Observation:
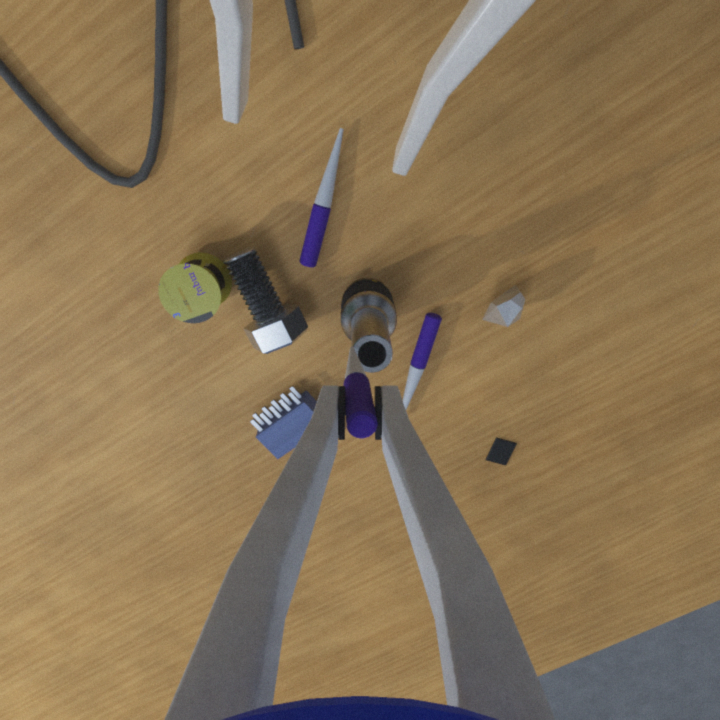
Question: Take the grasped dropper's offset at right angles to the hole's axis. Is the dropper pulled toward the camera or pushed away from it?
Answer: pulled

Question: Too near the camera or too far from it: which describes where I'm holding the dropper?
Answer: Too near the camera.

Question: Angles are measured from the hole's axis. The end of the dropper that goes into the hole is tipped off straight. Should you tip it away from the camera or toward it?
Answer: toward

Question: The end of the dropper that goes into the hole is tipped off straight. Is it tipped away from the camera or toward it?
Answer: away

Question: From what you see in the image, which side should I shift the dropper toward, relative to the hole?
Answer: The right

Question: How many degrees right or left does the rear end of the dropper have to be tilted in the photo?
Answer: 3° left.

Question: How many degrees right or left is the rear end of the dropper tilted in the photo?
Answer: 3° right.

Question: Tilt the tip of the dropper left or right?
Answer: Right
